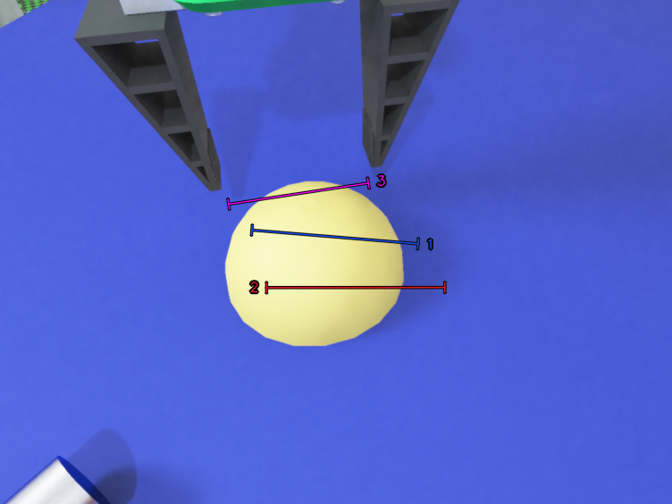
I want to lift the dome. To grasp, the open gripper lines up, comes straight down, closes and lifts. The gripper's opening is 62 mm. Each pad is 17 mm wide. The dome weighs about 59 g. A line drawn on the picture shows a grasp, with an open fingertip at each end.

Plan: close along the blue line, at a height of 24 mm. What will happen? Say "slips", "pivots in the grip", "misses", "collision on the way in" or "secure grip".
collision on the way in
